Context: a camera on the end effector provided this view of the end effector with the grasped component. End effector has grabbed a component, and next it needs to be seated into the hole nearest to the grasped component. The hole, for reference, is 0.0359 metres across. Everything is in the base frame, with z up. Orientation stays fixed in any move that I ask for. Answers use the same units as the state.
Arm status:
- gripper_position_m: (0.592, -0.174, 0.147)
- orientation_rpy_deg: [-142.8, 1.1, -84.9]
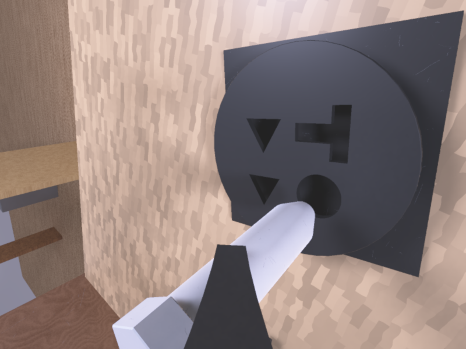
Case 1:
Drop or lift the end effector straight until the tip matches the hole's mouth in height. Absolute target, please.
(0.592, -0.174, 0.117)
